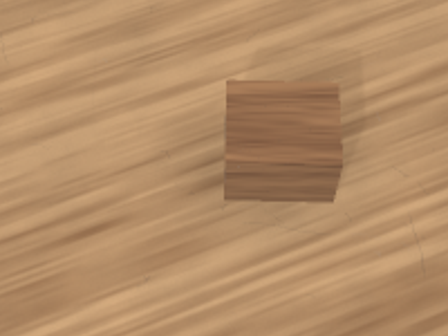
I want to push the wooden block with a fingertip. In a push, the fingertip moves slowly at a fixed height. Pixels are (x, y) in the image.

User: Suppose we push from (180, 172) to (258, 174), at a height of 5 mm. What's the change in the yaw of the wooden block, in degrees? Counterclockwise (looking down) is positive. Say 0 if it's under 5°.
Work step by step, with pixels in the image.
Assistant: In the image, it goes mostly right.
The center of mass is at (280, 142). Projected to the push's height, it's at (278, 156).
The push's line passes below the center of mass.
Pushing right, below the center of mass, turns it counterclockwise.
Answer: 7
